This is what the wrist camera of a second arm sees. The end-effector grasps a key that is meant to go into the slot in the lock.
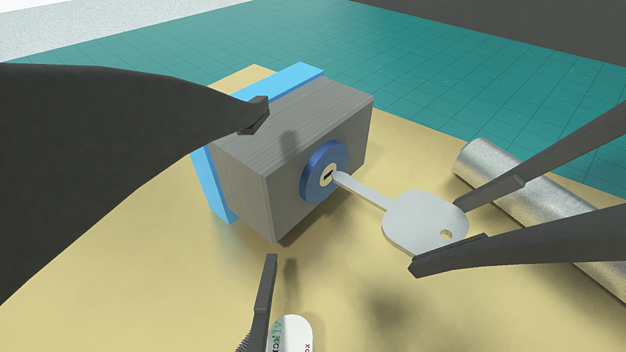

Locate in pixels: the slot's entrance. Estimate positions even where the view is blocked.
(328, 174)
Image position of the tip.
(332, 173)
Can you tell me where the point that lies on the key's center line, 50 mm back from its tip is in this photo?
(442, 235)
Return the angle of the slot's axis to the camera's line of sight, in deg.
64.3°
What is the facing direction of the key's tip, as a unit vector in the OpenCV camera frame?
[-0.75, -0.44, 0.50]
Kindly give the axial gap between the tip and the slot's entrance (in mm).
3.3 mm
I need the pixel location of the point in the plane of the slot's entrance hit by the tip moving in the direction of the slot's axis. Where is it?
(326, 170)
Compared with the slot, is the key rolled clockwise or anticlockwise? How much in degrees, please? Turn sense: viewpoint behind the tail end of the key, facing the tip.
Unclear from this view: somewhere between 3.0° clockwise and 30.0° anticlockwise. I'd look again from closer, or from another side.
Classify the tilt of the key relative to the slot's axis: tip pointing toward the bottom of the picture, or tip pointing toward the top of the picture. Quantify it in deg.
down, 0.7°
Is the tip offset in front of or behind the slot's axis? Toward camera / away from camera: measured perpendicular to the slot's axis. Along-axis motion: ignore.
in front
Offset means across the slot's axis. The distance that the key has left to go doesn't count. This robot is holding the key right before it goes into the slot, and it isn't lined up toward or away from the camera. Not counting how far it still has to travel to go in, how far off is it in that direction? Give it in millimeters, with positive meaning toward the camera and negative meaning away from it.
+3.8 mm
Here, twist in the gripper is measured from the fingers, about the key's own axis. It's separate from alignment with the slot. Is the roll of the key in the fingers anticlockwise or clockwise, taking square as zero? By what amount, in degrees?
Hard to tell from this view: probably between 10.0° clockwise and 23.0° anticlockwise. I'd look again from closer, or from another side.
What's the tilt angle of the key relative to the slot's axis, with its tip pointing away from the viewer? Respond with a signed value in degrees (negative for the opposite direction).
1.6
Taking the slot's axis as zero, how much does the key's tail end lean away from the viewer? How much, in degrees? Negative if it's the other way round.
-1.6
